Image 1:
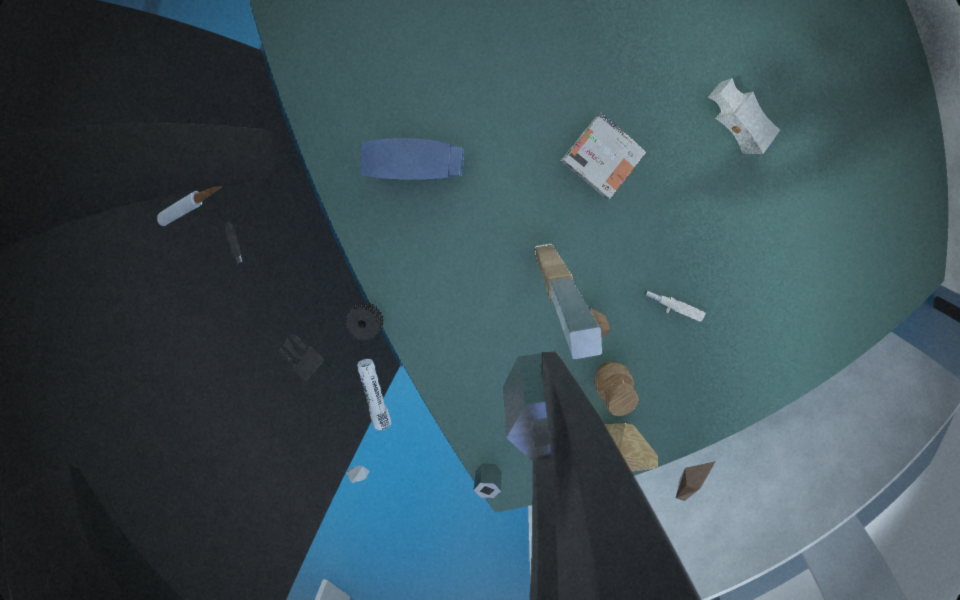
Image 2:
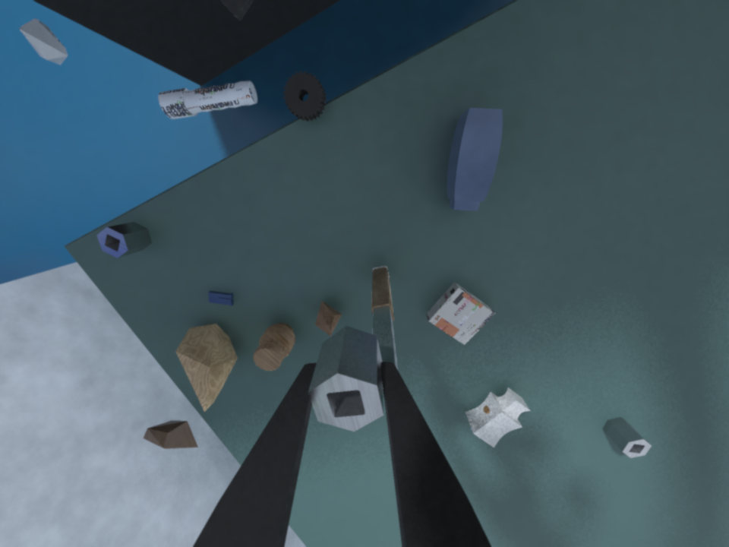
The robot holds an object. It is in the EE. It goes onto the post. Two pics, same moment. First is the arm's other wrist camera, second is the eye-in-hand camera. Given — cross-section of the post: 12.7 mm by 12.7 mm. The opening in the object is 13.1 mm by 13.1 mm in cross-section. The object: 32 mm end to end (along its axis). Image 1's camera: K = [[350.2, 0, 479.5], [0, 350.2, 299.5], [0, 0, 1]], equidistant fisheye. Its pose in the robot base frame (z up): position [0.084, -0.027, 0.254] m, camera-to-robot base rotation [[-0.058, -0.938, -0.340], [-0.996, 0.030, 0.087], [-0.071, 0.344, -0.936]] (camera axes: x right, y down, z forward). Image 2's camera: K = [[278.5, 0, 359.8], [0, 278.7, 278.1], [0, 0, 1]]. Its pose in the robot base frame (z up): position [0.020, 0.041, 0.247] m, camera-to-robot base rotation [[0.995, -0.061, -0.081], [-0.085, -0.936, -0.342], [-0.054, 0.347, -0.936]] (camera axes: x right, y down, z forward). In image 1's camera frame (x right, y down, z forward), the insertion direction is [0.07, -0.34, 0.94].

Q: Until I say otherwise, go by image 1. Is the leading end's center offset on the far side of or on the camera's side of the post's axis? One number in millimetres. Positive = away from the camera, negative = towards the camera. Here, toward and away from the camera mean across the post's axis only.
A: 9
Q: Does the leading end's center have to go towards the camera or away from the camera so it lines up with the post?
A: Towards
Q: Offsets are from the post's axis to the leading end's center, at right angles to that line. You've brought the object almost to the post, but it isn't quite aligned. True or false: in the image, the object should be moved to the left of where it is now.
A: False
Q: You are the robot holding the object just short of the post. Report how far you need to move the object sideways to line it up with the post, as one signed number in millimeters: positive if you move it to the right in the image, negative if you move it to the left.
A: +23 mm
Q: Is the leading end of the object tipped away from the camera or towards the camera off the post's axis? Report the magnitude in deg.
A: Towards, 1.2°
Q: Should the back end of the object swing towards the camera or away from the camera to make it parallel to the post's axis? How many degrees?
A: Towards, 1.2°
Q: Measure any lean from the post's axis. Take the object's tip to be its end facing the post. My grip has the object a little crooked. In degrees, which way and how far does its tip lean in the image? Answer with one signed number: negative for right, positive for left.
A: 3.1°
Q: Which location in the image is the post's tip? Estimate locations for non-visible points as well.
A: (586, 343)
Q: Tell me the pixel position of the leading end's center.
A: (539, 381)
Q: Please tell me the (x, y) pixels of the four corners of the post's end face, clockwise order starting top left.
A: (569, 332), (600, 327), (602, 354), (572, 359)
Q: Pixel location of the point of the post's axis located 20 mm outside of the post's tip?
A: (597, 369)
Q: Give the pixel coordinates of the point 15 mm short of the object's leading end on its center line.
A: (544, 402)
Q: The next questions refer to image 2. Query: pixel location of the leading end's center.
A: (352, 351)
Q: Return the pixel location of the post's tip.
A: (385, 378)
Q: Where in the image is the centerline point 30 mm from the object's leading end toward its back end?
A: (346, 400)
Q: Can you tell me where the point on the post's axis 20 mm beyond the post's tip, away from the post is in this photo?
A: (387, 408)
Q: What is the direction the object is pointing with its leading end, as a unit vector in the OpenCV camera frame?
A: [0.05, -0.40, 0.91]
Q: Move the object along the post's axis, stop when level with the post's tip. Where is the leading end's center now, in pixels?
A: (353, 348)
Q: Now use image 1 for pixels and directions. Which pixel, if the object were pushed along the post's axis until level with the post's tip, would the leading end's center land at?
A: (539, 377)
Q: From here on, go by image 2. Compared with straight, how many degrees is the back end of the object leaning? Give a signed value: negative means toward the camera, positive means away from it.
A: +3.3°
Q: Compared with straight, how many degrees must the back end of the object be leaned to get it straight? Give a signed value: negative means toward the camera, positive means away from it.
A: -3.3°
